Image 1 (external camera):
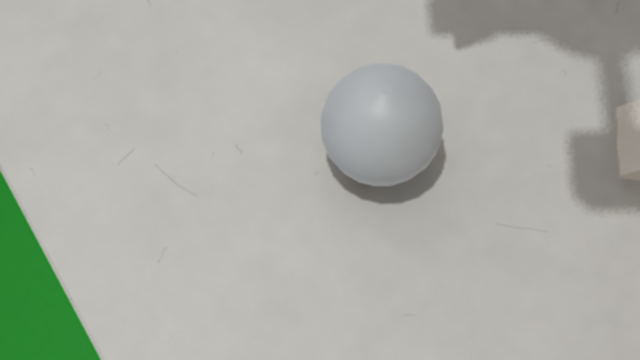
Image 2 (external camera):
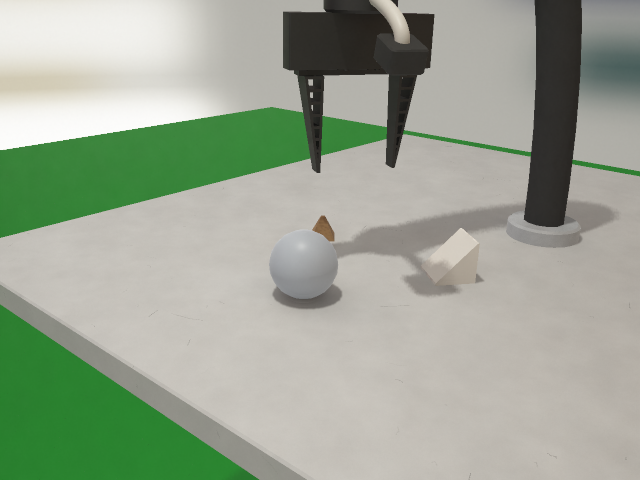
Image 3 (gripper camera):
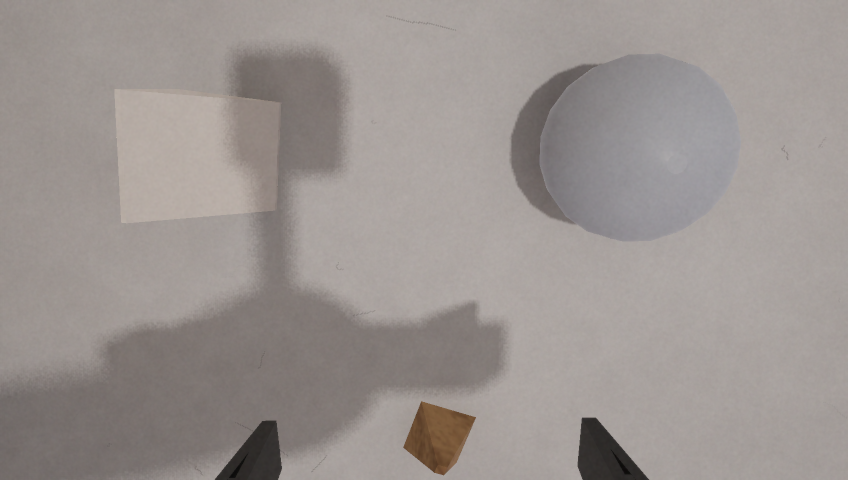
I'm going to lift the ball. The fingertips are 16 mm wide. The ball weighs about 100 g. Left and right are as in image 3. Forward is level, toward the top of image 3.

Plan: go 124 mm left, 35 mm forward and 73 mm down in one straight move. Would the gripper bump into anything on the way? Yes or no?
No
